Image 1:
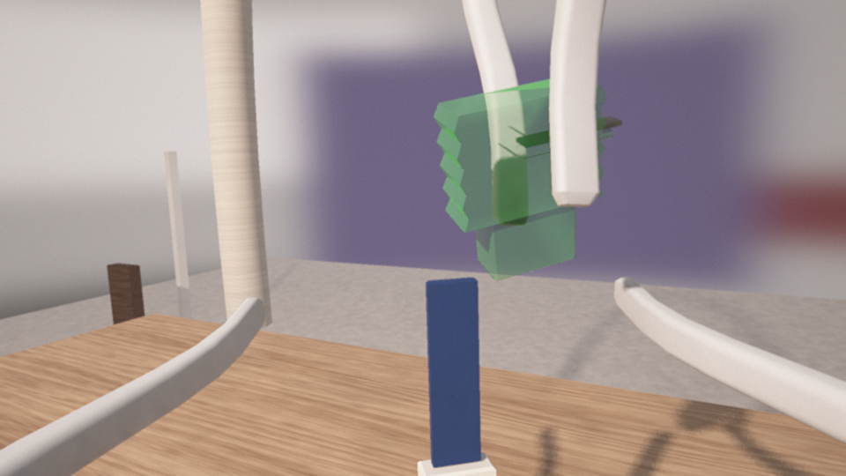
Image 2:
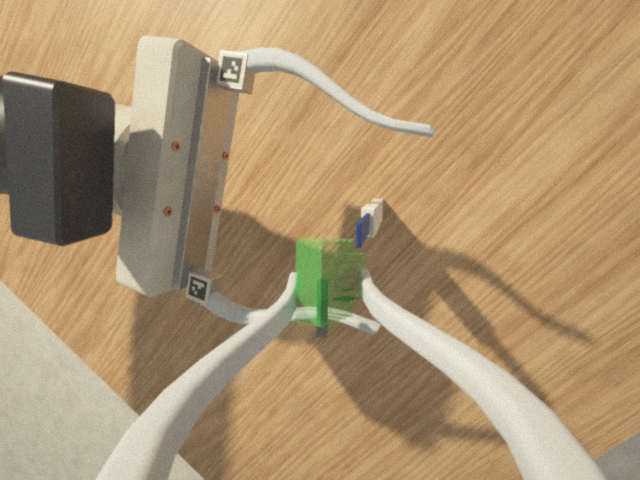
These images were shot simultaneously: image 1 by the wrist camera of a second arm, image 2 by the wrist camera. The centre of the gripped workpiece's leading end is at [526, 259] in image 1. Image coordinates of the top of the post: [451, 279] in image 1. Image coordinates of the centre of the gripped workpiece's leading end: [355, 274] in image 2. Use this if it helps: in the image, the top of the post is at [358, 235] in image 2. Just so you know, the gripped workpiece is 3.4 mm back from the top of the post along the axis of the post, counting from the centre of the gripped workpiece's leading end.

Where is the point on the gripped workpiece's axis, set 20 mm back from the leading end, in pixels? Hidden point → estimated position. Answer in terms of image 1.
[522, 177]
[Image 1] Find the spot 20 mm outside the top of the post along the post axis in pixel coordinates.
[449, 188]
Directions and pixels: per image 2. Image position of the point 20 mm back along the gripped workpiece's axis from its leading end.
[332, 278]
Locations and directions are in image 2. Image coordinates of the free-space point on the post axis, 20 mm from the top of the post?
[351, 244]
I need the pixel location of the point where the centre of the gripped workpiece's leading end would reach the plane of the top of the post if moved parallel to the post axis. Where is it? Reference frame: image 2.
[356, 272]
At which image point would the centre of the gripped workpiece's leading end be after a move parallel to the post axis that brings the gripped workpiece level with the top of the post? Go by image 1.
[526, 274]
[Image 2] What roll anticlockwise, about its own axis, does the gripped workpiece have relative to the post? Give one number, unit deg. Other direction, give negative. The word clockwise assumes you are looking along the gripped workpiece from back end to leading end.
+3.2
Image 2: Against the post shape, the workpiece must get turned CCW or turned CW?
CW
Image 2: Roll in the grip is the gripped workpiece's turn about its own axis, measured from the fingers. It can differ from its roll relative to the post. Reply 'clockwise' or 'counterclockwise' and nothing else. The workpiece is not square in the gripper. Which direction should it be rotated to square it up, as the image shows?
counterclockwise
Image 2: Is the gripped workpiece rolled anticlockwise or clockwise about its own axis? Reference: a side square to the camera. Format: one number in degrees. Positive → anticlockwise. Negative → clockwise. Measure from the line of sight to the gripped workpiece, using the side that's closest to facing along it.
-12.0
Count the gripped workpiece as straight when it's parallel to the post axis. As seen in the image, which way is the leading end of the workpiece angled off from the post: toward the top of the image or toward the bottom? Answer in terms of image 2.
bottom
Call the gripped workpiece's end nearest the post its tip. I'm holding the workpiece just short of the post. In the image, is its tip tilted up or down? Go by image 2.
Down
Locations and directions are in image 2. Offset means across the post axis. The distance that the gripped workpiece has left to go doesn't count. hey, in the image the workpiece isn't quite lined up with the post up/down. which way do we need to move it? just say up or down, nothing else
up
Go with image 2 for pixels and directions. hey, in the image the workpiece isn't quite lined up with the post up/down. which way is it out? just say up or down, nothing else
down
